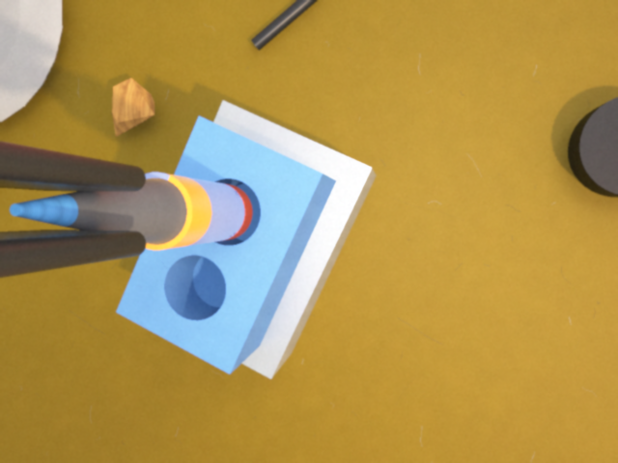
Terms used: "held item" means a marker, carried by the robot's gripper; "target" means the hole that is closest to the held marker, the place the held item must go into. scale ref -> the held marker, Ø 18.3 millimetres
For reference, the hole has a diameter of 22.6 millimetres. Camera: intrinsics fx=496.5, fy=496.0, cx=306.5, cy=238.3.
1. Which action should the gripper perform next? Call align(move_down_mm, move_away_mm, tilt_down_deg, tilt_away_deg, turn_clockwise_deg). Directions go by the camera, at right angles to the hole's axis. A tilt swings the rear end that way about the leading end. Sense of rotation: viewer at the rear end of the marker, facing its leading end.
align(0.0, 0.1, 0, 0, 0)
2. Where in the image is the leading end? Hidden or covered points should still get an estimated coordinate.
(226, 212)
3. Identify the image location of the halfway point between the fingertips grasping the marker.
(95, 210)
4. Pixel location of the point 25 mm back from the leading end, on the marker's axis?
(197, 211)
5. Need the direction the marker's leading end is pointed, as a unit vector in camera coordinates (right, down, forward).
[0.18, -0.05, 0.98]
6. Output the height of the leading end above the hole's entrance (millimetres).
2
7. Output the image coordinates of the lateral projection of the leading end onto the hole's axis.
(226, 212)
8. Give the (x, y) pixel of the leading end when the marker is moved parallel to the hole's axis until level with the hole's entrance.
(228, 212)
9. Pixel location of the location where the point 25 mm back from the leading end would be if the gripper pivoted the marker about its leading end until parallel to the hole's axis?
(196, 211)
